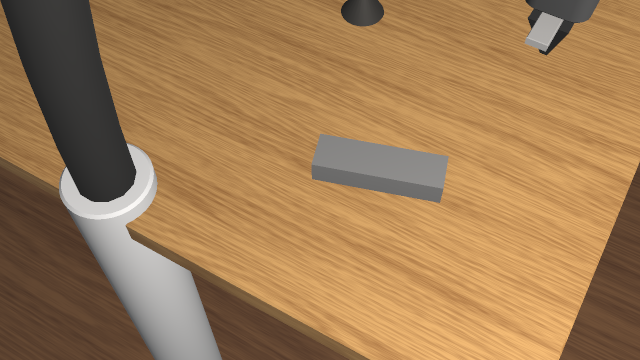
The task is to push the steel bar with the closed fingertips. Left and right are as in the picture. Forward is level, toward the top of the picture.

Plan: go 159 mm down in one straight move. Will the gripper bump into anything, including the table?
No
